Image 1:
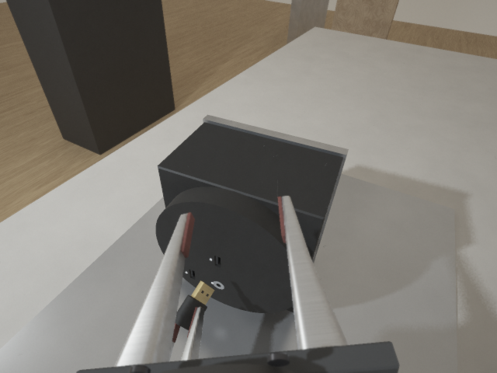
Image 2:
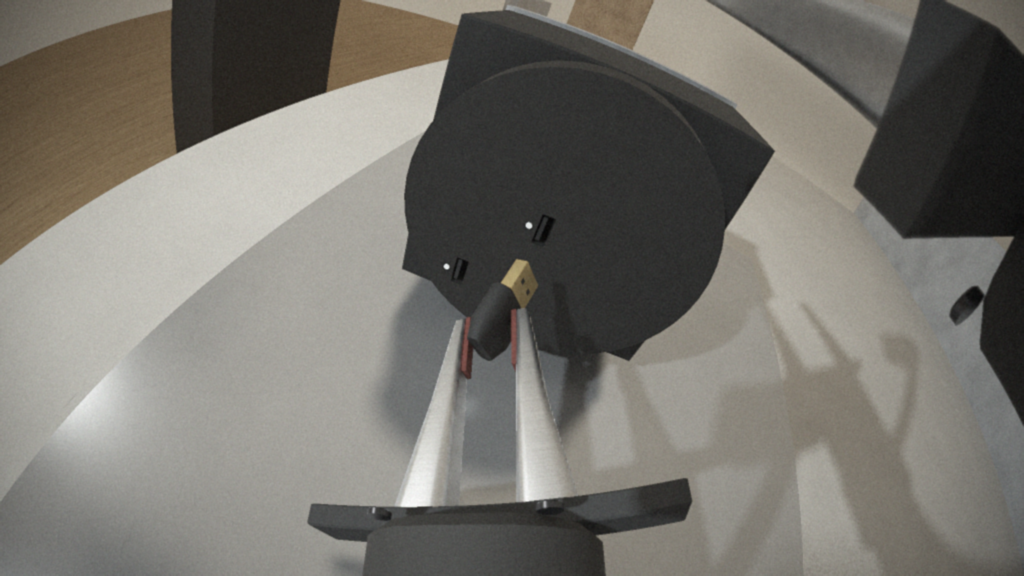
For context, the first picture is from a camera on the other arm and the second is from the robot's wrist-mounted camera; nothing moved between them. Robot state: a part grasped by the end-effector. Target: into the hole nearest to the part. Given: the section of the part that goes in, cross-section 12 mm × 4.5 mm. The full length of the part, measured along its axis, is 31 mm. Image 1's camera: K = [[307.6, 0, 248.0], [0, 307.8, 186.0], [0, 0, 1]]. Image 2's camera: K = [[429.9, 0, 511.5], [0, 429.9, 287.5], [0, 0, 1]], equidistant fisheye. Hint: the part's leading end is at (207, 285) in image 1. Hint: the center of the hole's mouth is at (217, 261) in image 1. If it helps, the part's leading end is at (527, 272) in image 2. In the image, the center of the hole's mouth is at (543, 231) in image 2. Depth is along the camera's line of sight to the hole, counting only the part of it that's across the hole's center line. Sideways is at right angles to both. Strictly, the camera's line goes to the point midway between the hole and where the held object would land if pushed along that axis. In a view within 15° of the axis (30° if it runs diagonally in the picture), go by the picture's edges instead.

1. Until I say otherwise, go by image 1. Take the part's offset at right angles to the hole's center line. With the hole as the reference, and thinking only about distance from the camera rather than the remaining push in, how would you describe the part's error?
Further from the camera than the target
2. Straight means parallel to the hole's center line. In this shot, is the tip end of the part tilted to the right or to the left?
It's tilted to the right.
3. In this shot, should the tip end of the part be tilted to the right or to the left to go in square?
It should be tilted to the left.
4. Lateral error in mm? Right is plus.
2.4 mm
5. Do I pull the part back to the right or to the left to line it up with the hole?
left
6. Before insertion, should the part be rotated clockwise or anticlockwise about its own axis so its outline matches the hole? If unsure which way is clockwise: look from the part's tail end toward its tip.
clockwise
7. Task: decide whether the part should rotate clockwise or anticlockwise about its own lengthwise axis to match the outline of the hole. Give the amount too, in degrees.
clockwise, 32°
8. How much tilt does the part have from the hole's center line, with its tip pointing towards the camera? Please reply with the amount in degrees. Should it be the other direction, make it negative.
25
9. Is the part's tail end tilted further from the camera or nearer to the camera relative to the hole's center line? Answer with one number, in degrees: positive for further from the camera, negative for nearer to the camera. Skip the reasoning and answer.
25
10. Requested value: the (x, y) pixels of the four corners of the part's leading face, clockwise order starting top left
(200, 280), (204, 282), (215, 289), (211, 287)
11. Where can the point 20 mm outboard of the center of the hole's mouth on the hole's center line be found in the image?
(204, 284)
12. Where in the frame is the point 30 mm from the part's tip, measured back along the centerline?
(182, 325)
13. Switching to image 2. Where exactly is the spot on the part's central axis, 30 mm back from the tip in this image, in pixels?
(480, 347)
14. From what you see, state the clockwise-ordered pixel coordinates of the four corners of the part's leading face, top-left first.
(516, 258), (528, 260), (538, 285), (527, 282)
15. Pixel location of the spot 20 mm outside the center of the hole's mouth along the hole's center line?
(532, 263)
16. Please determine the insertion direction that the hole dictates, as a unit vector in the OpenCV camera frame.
[0.23, -0.60, 0.77]
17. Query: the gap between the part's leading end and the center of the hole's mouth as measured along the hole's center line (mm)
15.6 mm
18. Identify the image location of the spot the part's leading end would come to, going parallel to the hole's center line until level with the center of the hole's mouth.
(536, 247)
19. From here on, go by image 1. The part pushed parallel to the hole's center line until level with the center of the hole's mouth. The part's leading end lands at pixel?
(217, 267)
